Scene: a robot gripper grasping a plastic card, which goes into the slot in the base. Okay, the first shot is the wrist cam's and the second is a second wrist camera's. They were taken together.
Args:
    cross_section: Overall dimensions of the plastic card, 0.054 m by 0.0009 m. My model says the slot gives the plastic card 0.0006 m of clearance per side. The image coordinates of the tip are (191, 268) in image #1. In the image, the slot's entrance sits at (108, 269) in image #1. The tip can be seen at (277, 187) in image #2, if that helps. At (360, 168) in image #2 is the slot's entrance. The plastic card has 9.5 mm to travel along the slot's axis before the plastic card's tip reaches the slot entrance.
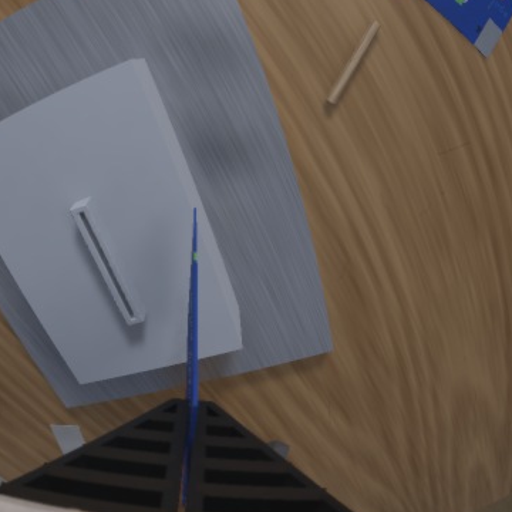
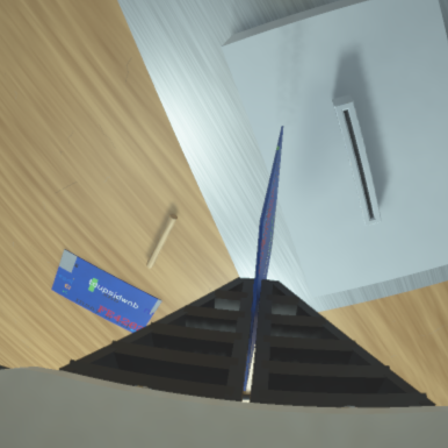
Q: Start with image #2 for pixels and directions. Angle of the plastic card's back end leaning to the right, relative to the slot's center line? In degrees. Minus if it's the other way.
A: -1

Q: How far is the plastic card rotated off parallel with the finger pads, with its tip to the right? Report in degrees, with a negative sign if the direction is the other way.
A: 3

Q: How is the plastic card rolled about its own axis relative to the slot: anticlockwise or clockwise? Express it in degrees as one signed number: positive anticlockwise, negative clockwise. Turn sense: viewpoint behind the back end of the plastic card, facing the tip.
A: -22

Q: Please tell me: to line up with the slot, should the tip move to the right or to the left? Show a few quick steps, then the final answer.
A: Tip at (277, 187), slot at (360, 168)
Gap along the axis ≈ 9.5 mm
Pushed straight in, it lands at (277, 177)
Its miss has a component of 83.9 px to the left
Scale that way ≈ 2.26 px/mm
Offset = 83.9 / 2.26 = 37.1 mm
Answer: right

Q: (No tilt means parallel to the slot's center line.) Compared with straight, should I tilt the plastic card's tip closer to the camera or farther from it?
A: Closer to the camera.
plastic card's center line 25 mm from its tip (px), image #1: (191, 309)
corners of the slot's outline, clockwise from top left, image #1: (78, 215), (83, 213), (134, 317), (130, 318)
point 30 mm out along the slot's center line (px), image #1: (91, 307)
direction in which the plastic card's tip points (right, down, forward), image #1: [0.07, -0.63, 0.77]
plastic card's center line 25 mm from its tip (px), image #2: (272, 213)
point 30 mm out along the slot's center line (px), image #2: (372, 203)
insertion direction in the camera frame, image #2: [0.14, -0.46, 0.88]
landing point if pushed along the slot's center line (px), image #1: (192, 257)
